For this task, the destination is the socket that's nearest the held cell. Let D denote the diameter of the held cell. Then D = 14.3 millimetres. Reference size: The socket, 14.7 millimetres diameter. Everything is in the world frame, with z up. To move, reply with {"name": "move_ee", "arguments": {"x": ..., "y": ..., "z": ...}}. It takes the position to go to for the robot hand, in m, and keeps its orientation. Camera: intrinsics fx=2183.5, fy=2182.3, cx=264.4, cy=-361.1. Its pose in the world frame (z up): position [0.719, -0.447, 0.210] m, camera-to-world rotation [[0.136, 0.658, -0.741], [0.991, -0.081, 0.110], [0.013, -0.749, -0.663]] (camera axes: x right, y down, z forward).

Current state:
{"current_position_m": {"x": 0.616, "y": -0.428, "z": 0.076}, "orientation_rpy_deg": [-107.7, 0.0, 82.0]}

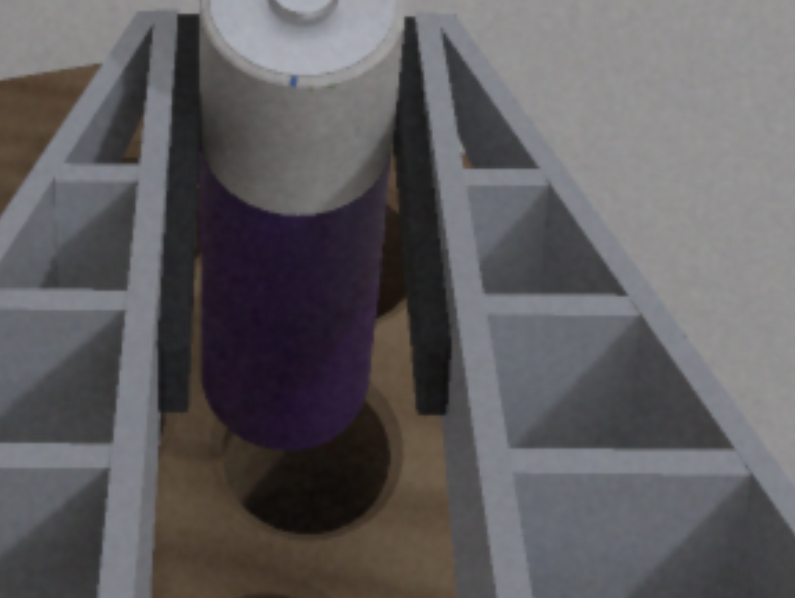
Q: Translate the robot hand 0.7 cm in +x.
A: {"name": "move_ee", "arguments": {"x": 0.623, "y": -0.428, "z": 0.076}}
